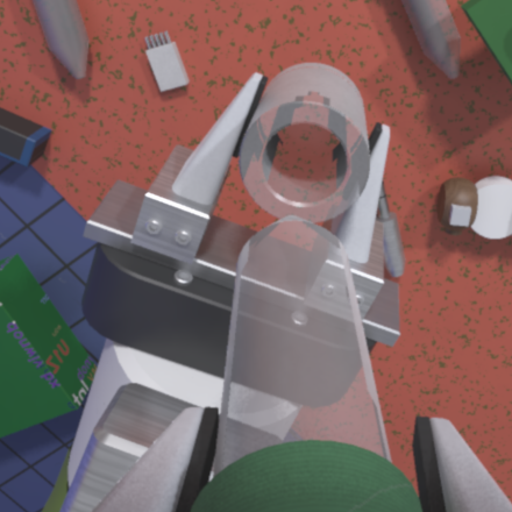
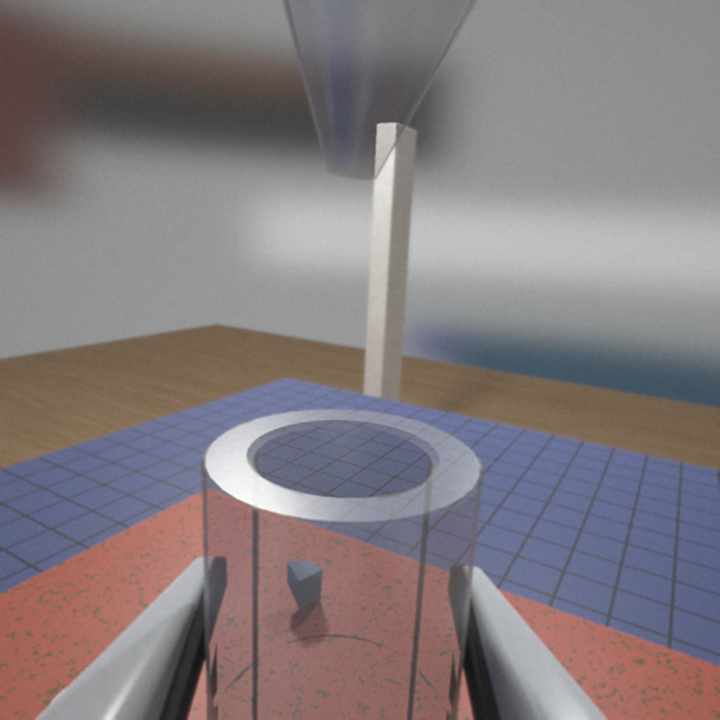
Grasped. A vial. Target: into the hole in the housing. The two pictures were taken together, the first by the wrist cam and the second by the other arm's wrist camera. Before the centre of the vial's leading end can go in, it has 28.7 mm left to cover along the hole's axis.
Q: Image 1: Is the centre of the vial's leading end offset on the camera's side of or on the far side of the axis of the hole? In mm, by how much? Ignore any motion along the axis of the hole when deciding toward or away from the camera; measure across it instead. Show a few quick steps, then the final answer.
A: Image 1: leading end at (291, 226), hole at (304, 165)
Image 2: leading end at (352, 175), hole at (343, 452)
Let g be the gap along the axis, d the offset away from image 1's camera, and s the offset to the right in image 1
s ≈ -0.7 mm
In image 1 it looks 11.7 mm out along the axis: 0.36 g + 0.93 d + 0.01 s = 11.7
In image 2 it looks 25.8 mm out along the axis: 0.92 g - 0.38 d + 0.09 s = 25.8
Solving: g = 28.7 mm, d = 1.5 mm
Answer: Far side, 1.5 mm
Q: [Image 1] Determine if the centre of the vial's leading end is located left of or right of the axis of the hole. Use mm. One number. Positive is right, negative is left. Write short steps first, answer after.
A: Leading end at (291, 226), hole at (304, 165)
Gap along the axis ≈ 28.7 mm
Pushed straight in, it lands at (300, 170)
Its miss has a component of 3.2 px left
Scale that way ≈ 4.39 px/mm
Offset = 3.2 / 4.39 = 0.7 mm
Answer: -0.7
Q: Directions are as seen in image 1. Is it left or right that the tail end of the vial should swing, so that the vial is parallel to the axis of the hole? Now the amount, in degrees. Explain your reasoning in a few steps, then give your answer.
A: Leading end at (291, 226)
50 mm back along its center line: (300, 417)
If it were straight, that would be at (260, 418)
The difference has a component of 40.1 px right
At about 8.65 px/mm, that's 40.1 / 8.65 = 4.6 mm
Its tail end leans asin(4.6 / 50) = 5° that way, so its leading end points left
Answer: Left, 5°
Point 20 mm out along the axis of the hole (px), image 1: (299, 200)
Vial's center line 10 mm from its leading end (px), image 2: (366, 61)
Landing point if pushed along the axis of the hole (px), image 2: (340, 458)
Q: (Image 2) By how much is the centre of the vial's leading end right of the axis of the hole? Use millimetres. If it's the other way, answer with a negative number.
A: -0.4
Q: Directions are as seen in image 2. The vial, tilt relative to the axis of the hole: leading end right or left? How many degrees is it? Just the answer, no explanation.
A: Left, 5°
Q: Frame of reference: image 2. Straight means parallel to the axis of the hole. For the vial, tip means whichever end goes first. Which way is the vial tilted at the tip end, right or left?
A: Left
